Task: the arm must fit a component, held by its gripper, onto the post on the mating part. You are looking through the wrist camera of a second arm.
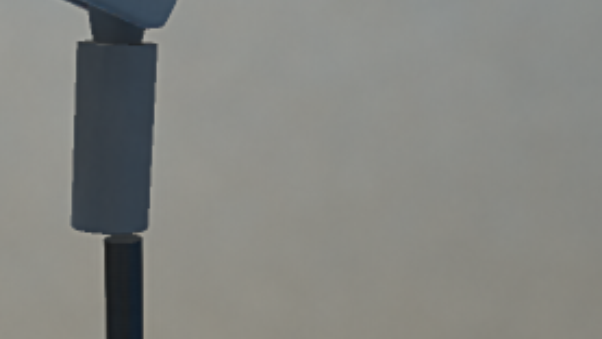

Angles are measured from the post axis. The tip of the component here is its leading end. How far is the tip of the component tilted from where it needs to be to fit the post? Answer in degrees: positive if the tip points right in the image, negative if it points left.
-4°

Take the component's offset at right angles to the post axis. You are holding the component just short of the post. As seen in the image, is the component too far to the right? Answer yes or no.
No

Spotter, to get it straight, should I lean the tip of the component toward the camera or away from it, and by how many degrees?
Away from the camera, 4°

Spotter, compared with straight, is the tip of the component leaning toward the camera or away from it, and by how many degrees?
Toward the camera, 4°
